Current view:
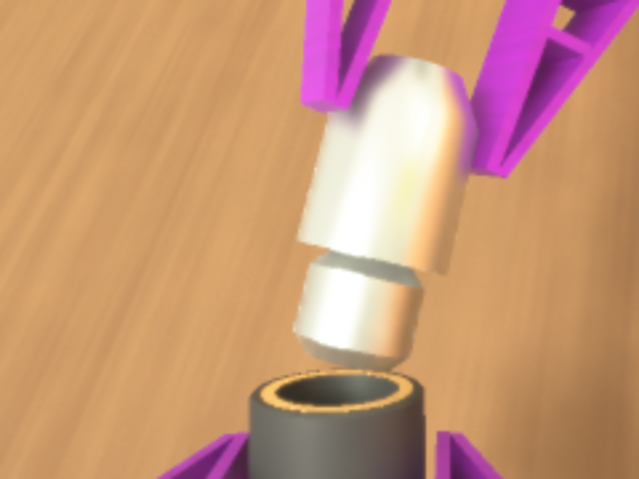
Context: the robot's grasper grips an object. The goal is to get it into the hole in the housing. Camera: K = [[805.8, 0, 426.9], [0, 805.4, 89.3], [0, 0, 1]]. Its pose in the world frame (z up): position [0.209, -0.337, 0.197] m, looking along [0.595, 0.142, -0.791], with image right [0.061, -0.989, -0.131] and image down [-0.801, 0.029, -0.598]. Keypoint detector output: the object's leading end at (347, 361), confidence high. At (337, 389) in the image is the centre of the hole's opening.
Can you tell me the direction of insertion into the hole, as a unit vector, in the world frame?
[-0.86, 0.00, -0.52]

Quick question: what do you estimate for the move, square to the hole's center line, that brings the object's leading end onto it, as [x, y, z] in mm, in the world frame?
[0.5, 1.6, -0.8]

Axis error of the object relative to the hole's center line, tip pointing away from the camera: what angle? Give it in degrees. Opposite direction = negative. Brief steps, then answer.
If it were straight, the object would be seen about 77° from end-on
It's seen about 83° from end-on
Its back end leans 83 - 77 = 6° farther from the camera, so its tip points closer to the camera
=> -6

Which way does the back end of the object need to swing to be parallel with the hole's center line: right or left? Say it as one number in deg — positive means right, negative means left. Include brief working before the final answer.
Tip at (347, 361)
30 mm back along its center line: (398, 147)
If it were straight, that would be at (346, 139)
The difference has a component of 52.9 px right
At about 7.1 px/mm, that's 52.9 / 7.1 = 7.5 mm
Its back end leans asin(7.5 / 30) = 14° that way, so its tip points left
=> -14

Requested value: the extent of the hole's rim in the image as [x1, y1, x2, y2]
[275, 373, 399, 407]

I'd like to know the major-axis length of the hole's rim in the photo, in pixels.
125 px

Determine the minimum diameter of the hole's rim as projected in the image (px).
33 px

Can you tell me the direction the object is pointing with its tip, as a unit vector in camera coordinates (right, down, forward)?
[-0.22, 0.95, -0.22]

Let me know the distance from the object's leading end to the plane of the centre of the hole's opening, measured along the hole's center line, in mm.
3.9 mm

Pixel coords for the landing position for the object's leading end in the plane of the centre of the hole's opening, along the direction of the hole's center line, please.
(347, 391)
